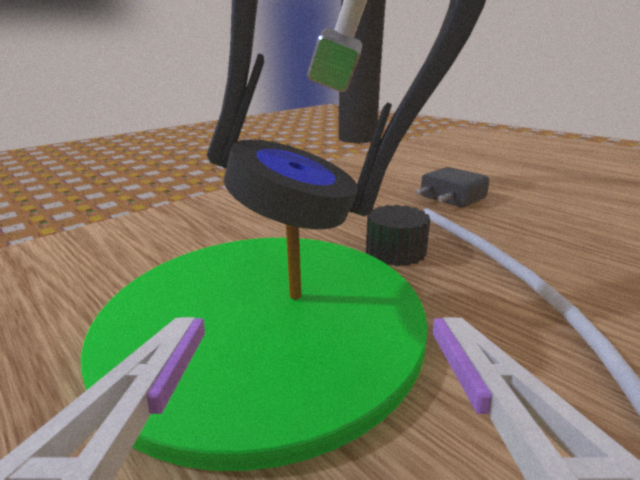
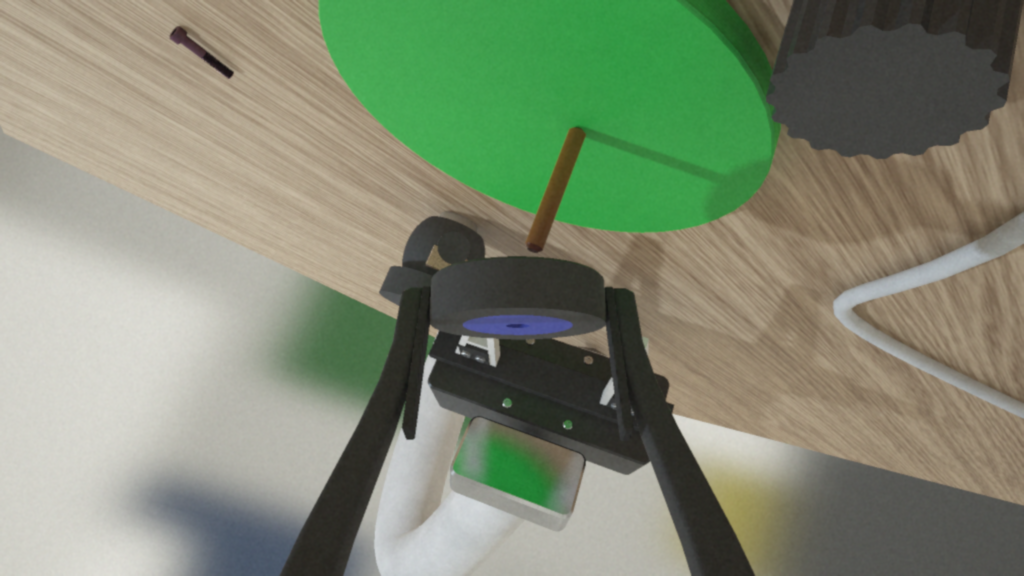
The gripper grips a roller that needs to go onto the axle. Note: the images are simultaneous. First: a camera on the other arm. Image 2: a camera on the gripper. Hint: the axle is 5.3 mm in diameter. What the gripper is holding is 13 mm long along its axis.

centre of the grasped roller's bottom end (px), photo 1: (286, 197)
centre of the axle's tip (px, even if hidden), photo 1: (291, 213)
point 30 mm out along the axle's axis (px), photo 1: (288, 135)
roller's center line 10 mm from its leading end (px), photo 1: (294, 172)
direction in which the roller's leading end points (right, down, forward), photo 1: [-0.33, 0.84, 0.43]
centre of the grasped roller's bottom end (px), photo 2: (517, 280)
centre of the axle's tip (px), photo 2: (532, 250)
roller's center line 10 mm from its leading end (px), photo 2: (517, 316)
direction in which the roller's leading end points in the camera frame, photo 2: [0.00, -0.97, 0.24]
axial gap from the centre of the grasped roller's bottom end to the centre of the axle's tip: 8 mm
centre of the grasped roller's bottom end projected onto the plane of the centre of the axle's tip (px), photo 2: (528, 253)
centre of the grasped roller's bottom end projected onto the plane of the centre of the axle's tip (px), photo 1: (287, 217)

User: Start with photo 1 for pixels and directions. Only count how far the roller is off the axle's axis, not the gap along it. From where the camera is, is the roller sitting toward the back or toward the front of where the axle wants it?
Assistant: front

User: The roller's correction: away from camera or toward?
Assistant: Away from the camera.

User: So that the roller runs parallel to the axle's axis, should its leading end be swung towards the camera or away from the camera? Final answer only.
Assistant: towards

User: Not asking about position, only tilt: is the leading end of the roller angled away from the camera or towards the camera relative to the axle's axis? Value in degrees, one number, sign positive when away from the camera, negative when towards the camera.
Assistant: 3

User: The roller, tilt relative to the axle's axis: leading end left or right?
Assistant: left

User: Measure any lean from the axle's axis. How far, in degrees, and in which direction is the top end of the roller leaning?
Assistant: 20° to the right
